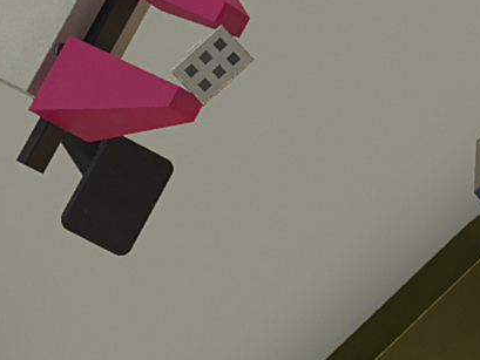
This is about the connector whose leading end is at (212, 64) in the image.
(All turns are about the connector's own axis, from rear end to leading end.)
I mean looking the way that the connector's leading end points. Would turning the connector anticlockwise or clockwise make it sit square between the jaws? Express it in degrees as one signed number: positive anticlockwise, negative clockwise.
-19

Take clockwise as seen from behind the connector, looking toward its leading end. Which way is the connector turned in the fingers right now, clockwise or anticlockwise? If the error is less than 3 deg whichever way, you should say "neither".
Anticlockwise

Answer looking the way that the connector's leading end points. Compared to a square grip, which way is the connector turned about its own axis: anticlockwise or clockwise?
Anticlockwise
